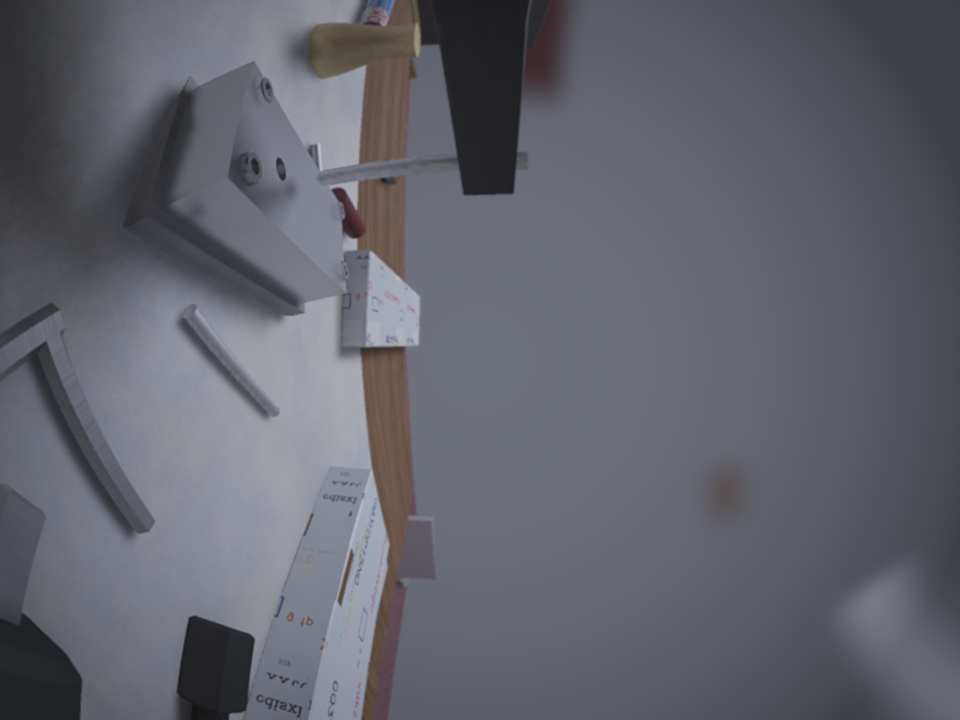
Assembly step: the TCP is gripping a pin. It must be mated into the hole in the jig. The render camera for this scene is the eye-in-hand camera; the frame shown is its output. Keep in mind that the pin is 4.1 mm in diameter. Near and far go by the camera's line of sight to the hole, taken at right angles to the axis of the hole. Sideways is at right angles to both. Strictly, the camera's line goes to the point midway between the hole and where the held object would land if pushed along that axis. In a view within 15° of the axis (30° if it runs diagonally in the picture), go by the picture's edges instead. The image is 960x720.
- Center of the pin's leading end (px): (316, 179)
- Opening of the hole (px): (281, 169)
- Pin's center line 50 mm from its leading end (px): (526, 160)
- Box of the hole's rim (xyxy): [275, 157, 286, 180]
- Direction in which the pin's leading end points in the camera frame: [-1.00, 0.02, 0.04]
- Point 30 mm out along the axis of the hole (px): (411, 135)
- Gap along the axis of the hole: 5.2 mm
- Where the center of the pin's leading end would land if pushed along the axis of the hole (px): (297, 185)

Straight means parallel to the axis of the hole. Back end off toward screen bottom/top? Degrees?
Toward screen bottom, 5°

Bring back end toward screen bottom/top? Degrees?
Toward screen top, 5°

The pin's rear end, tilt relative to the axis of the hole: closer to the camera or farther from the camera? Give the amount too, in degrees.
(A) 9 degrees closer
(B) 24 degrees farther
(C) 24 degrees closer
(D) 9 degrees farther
A

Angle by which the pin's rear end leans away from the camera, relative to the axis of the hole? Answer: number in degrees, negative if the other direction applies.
-9

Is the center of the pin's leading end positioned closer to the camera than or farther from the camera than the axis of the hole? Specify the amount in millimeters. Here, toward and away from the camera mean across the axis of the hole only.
Farther, 8.7 mm
